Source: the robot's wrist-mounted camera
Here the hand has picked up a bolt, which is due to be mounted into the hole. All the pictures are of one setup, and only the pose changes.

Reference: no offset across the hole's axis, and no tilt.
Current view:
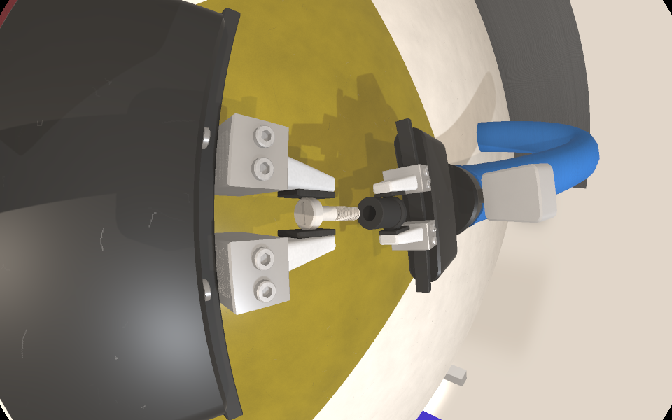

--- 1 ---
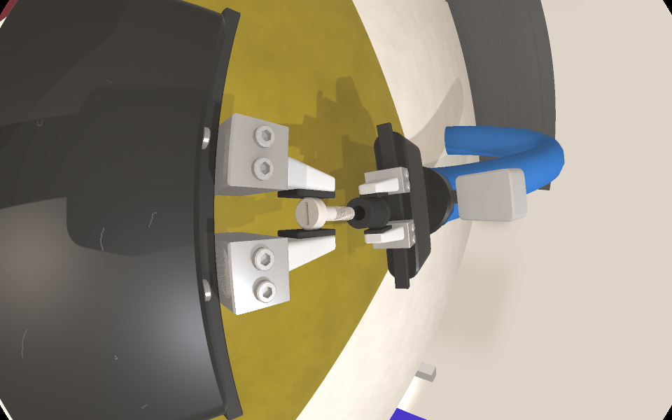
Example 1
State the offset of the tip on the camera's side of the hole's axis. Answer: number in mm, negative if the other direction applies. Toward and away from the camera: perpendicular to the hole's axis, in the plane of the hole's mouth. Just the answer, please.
2
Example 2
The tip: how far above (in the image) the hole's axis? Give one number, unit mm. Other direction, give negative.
0
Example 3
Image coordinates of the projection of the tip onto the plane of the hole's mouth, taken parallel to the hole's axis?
x=362, y=213
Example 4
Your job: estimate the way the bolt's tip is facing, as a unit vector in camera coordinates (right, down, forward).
[0.53, 0.01, 0.85]
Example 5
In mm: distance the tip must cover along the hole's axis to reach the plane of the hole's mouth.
14 mm

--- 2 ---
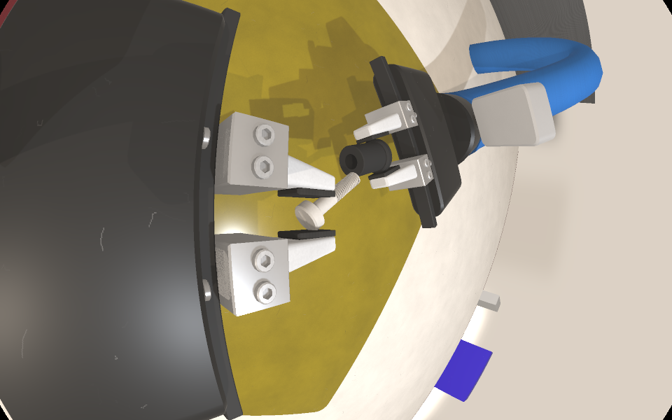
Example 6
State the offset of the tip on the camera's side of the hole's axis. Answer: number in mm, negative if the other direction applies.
8
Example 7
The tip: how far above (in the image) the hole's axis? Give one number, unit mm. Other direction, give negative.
-7
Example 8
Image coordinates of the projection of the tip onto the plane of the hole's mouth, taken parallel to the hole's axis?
x=368, y=173
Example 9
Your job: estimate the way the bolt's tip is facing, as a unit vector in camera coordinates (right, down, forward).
[0.63, -0.57, 0.52]
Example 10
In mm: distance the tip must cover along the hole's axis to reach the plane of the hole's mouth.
10 mm

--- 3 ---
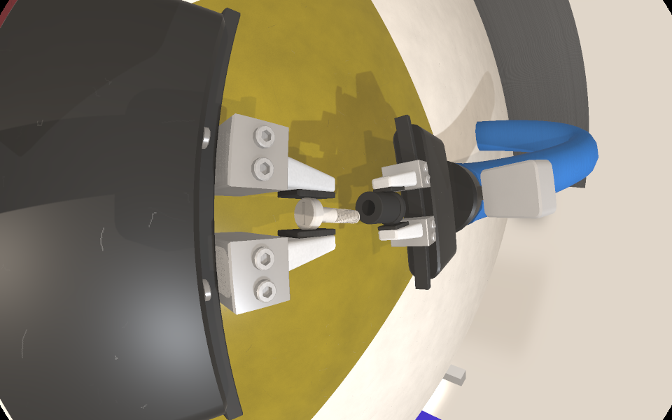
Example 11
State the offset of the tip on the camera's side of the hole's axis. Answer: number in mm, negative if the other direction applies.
0
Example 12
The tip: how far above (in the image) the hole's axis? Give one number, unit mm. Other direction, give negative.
-4
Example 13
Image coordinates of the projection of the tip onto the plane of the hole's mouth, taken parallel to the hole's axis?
x=368, y=216
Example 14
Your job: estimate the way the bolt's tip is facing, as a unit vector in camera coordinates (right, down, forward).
[0.65, 0.06, 0.76]
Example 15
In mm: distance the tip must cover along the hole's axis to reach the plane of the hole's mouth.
11 mm
